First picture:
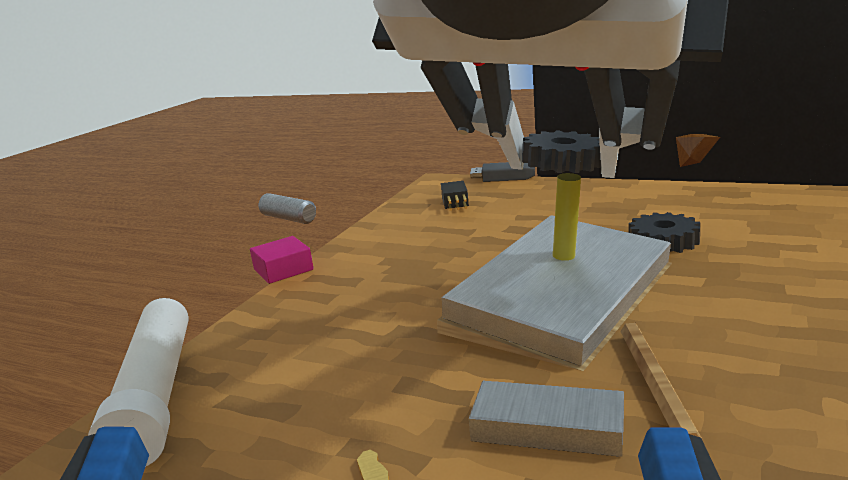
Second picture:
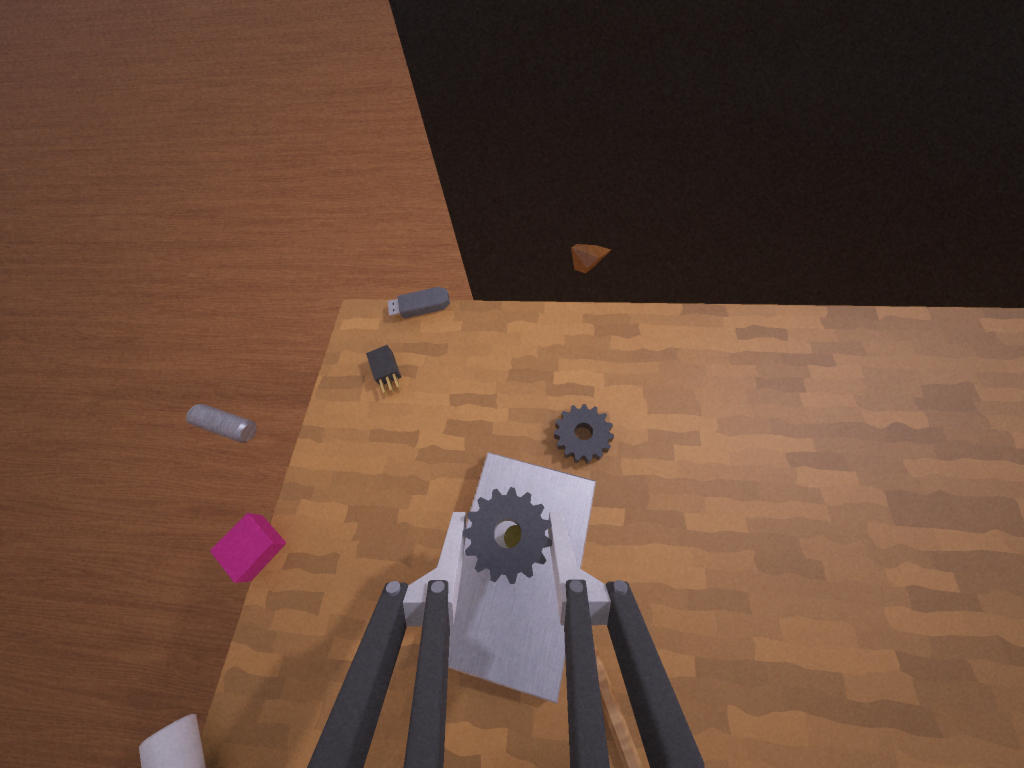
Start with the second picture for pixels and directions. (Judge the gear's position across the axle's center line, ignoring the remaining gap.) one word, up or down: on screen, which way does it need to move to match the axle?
down
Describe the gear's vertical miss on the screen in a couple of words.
Too far up
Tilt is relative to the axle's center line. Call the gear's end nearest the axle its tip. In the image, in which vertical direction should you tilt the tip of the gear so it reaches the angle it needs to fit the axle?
Up
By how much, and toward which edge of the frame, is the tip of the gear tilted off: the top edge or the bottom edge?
2° toward the bottom edge
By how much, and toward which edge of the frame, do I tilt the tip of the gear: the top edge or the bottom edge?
2° toward the top edge
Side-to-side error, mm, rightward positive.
-4 mm
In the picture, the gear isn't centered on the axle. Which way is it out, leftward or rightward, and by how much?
Leftward, 4 mm
